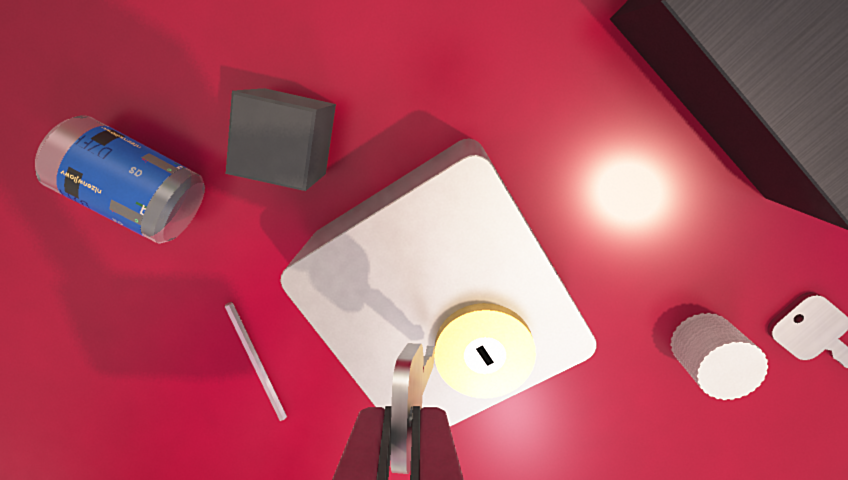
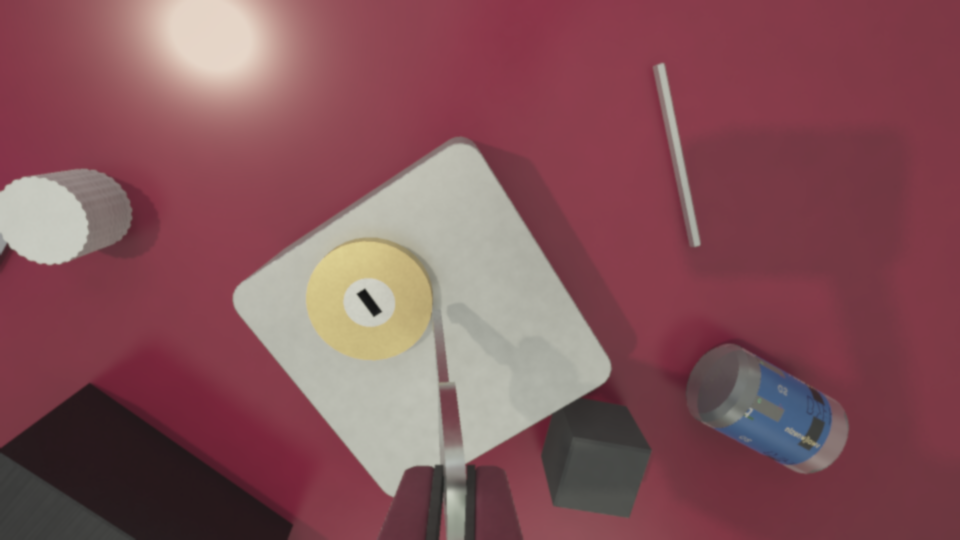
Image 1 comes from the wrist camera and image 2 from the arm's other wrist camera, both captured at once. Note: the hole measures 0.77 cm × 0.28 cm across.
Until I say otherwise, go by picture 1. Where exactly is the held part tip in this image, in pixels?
(431, 352)
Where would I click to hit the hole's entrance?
(484, 355)
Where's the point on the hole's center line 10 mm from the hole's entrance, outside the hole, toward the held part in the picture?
(487, 374)
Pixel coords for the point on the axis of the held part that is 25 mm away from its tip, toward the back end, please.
(420, 377)
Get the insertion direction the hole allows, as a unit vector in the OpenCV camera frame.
[0.04, -0.33, 0.94]
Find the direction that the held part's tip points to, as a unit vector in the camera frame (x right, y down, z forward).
[0.13, -0.02, 0.99]
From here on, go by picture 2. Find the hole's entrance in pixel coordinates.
(369, 302)
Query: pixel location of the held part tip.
(436, 313)
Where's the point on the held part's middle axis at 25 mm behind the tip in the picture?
(443, 384)
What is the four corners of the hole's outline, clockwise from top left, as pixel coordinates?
(356, 293), (365, 287), (382, 311), (373, 317)
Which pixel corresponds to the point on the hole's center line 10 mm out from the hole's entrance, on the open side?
(363, 316)
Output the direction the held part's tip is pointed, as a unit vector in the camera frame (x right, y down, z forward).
[-0.13, -0.55, 0.82]
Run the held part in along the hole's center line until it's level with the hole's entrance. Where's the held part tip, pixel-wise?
(436, 309)
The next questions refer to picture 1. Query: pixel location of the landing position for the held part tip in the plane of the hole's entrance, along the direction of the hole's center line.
(431, 348)
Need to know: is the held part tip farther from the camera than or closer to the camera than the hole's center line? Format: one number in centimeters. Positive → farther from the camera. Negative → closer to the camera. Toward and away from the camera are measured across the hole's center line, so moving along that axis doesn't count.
-0.33
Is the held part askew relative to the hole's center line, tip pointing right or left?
Right
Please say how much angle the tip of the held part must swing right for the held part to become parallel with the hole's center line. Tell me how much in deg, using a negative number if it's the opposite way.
-4
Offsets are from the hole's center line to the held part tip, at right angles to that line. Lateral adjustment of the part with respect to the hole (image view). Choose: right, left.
Right
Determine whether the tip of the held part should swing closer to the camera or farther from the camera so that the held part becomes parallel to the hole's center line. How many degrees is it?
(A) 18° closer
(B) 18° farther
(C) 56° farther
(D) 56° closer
A
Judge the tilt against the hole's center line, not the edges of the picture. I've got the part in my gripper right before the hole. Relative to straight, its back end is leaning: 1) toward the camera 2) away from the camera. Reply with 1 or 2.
1
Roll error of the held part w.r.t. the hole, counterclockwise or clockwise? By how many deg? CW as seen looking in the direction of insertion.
32° clockwise
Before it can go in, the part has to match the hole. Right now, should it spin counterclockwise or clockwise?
counterclockwise
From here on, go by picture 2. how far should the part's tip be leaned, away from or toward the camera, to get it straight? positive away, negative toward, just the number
+16°
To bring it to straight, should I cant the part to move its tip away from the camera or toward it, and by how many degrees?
Tip away from the camera, 16°
